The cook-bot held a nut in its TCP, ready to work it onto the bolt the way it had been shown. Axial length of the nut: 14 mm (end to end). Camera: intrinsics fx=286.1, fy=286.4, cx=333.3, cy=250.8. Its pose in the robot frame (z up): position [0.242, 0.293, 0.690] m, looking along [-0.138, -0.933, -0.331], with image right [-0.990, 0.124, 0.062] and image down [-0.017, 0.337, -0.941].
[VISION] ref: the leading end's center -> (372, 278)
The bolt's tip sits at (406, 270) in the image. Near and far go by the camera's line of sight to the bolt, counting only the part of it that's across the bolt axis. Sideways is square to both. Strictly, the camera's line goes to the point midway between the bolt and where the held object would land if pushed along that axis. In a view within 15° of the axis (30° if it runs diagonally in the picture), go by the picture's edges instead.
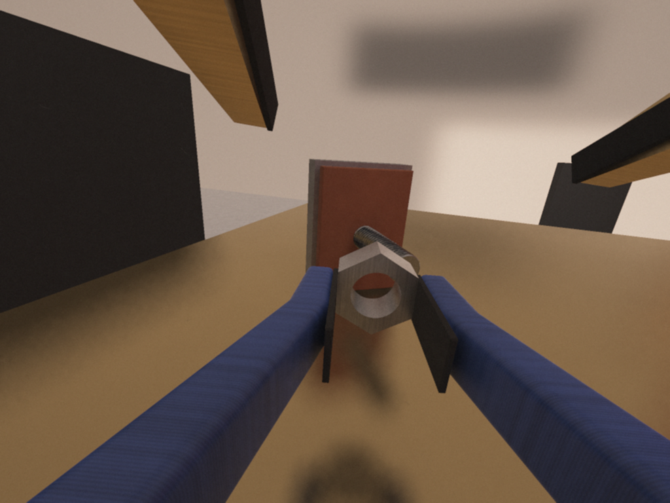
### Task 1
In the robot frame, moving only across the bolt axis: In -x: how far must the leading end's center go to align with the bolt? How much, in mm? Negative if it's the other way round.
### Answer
28.1

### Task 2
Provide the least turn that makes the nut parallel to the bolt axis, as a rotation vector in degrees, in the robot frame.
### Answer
[-1, 0, 19]

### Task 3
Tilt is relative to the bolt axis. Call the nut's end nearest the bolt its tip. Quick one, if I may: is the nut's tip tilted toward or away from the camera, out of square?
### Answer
Away

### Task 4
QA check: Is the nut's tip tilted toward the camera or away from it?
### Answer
The tip is tilted 16° away from the camera.

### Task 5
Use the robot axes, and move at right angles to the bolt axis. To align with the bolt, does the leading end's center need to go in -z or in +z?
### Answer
-z

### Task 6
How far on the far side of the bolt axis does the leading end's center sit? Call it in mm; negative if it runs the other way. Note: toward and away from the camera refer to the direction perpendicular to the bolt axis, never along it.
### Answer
-26.9

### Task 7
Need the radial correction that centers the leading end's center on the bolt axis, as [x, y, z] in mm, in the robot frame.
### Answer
[-28.1, -4.5, -7.8]

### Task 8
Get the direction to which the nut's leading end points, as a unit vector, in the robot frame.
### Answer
[-0.18, -0.98, -0.01]

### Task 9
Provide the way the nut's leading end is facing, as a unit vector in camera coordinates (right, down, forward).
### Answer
[0.05, -0.32, 0.95]

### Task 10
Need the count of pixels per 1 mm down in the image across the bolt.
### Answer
2.1

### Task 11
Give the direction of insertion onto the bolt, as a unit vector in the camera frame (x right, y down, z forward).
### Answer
[-0.28, -0.34, 0.90]

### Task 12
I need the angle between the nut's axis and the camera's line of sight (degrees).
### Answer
24 deg

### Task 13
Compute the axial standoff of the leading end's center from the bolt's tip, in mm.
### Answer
22.6 mm

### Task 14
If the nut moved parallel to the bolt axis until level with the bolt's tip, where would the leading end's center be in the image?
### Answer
(352, 257)
